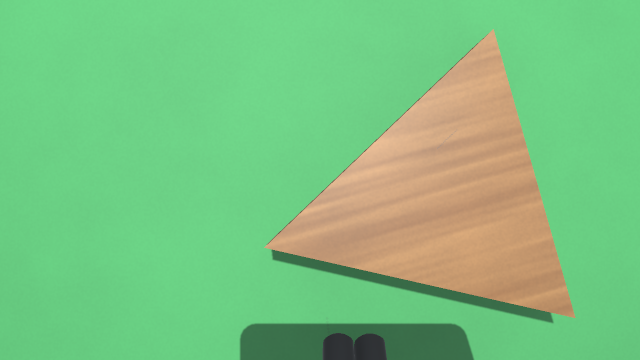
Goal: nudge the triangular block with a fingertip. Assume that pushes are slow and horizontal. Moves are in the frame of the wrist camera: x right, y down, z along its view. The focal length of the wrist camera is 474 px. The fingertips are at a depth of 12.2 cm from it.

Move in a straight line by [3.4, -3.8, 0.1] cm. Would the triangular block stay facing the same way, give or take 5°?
No.

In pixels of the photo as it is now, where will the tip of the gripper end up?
[481, 206]

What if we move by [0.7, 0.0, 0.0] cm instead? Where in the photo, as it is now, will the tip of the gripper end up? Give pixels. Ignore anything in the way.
[381, 356]

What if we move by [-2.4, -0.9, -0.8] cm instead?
[254, 330]

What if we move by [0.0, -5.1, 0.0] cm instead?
[352, 156]

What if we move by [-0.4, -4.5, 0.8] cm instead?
[335, 182]

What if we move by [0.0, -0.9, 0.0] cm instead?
[352, 321]
